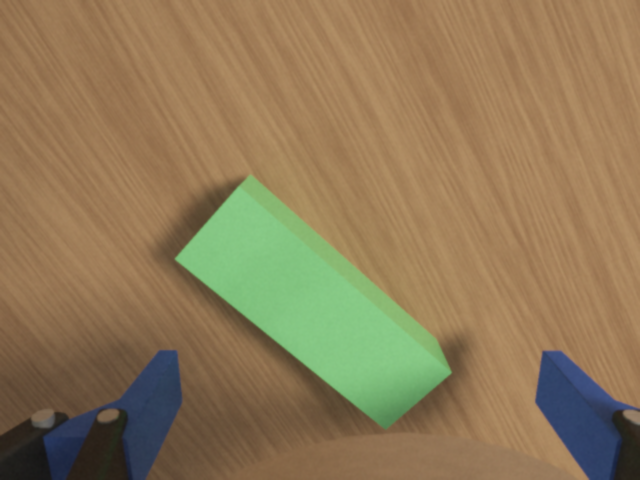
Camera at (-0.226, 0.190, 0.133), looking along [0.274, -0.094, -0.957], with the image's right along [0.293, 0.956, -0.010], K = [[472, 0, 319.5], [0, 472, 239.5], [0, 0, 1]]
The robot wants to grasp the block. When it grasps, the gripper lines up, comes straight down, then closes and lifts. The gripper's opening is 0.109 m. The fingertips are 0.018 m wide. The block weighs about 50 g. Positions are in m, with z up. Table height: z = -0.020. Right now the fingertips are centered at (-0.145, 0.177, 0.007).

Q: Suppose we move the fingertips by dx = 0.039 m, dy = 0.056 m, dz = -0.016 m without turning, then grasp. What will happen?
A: A finger hits the block on the way in.

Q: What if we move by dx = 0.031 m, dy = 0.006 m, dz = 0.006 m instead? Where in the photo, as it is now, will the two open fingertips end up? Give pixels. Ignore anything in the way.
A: (229, 466) and (582, 468)
